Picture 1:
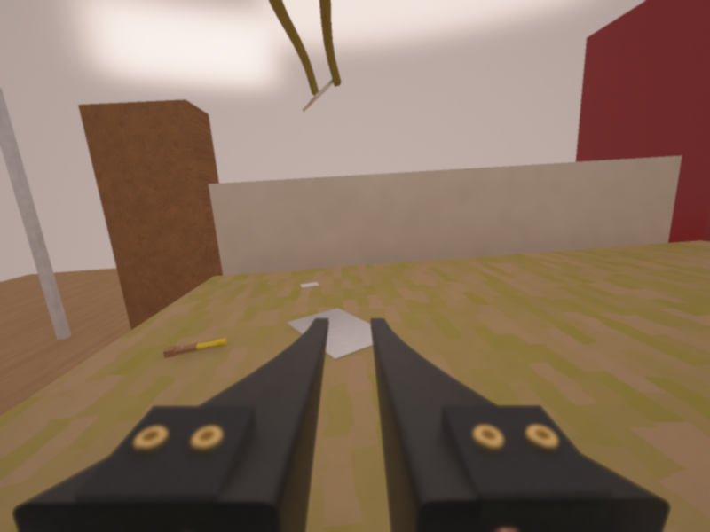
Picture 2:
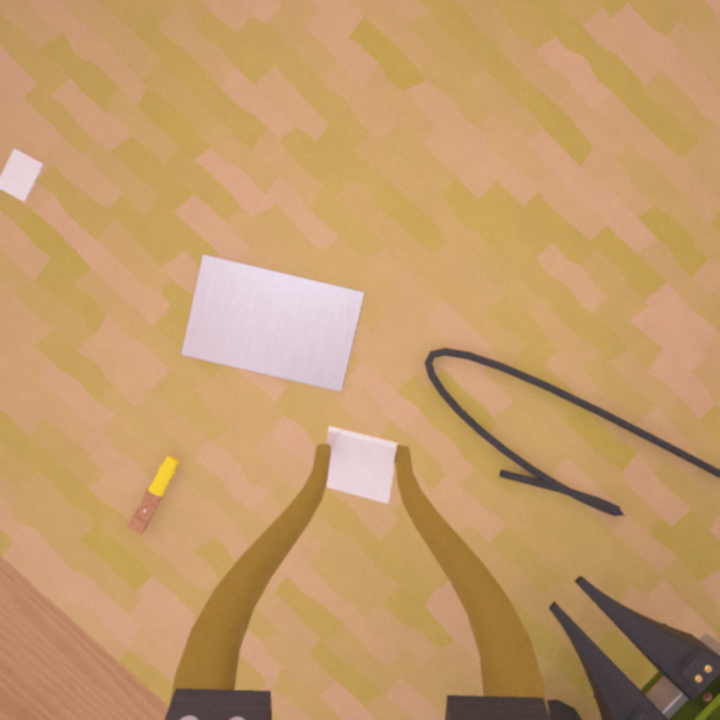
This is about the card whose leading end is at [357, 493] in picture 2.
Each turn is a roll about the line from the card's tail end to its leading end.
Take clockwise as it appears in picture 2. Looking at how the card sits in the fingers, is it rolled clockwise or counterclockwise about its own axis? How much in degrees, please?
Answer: 15.2 deg clockwise
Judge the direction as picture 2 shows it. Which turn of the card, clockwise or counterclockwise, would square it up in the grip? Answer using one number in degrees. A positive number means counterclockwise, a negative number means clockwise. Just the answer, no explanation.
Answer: 15.2
